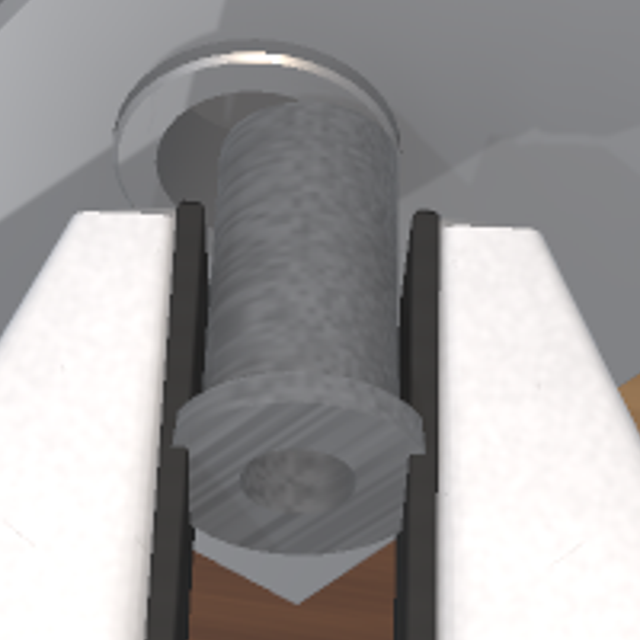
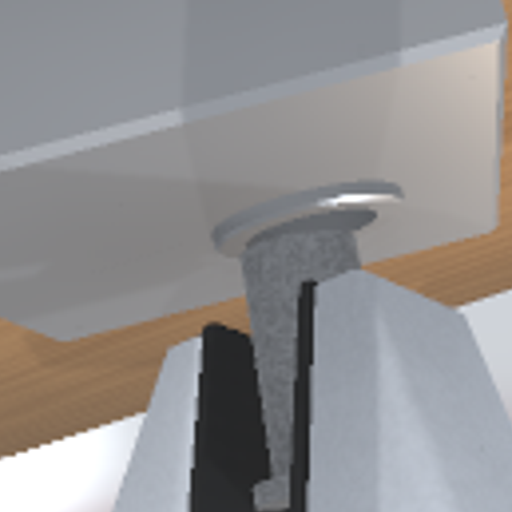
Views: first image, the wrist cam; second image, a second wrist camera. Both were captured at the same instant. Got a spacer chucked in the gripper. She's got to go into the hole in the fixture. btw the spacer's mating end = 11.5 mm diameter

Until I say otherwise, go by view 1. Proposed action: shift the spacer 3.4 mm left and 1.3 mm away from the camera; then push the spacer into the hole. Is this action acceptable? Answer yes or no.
No. Tilt the spacer's tail end 5 degrees toward the camera, pivoting on its leading end. Then make that move, and slide it straight in.
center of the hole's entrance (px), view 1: [256, 166]
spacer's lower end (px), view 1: [308, 162]
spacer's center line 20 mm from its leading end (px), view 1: [300, 421]
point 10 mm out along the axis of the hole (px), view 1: [248, 278]
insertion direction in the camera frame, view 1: [0.01, -0.64, 0.77]
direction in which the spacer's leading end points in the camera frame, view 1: [0.01, -0.71, 0.71]
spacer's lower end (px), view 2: [298, 248]
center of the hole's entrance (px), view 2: [311, 230]
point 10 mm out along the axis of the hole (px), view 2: [335, 331]
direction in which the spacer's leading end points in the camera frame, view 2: [-0.17, -0.94, 0.31]
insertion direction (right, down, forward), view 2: [-0.24, -0.94, 0.24]
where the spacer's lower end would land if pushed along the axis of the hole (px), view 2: [296, 241]
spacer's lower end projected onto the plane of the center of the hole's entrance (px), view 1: [309, 154]
